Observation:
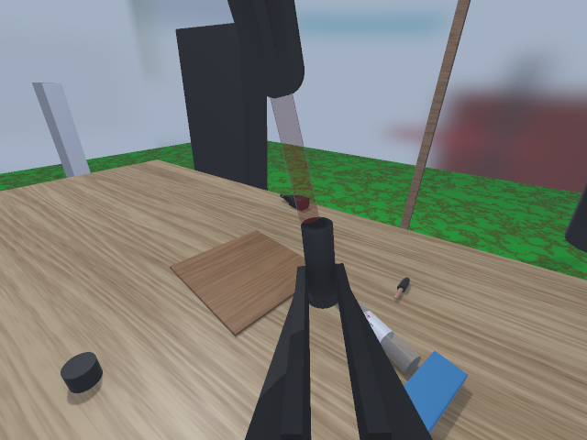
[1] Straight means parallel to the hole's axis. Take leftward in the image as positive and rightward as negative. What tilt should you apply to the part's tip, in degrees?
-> 7°

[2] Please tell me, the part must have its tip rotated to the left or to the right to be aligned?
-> To the left.

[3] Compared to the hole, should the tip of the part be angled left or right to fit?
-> Left.

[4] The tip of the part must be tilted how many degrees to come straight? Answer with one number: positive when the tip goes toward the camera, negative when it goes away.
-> -7°

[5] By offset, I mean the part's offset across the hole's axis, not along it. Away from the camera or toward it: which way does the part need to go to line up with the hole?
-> toward

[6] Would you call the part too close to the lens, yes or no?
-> No

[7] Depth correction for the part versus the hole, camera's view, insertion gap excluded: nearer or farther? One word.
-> nearer

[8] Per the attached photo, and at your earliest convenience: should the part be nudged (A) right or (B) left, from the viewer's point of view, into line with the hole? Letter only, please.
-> A
